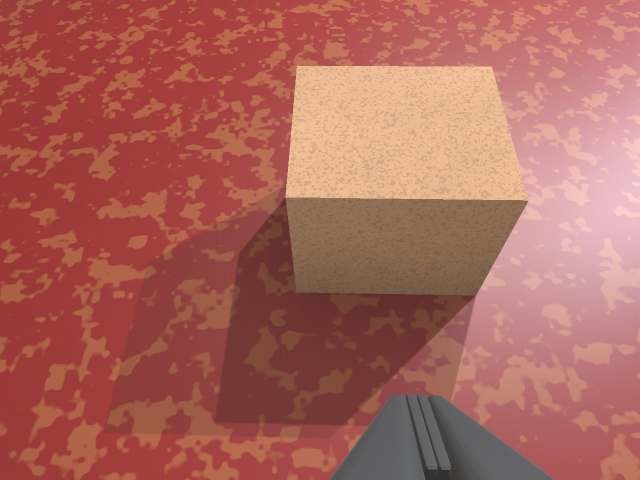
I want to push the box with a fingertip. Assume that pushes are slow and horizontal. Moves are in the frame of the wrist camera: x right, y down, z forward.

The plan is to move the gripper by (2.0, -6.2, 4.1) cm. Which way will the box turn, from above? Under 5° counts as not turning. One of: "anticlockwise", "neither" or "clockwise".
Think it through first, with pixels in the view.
The push goes from (414, 423) to (450, 194).
In the view, it goes mostly up.
The center of mass is at (389, 184). Projected to the push's height, it's at (395, 148).
The push's line passes right of the center of mass.
Pushing up, right of the center of mass, turns it counterclockwise.
Answer: anticlockwise

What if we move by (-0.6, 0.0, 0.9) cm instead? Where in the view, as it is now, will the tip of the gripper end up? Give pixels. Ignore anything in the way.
(384, 410)

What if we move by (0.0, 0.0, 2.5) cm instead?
(398, 391)

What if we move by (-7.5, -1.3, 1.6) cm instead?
(140, 357)

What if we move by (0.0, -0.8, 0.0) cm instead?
(414, 391)
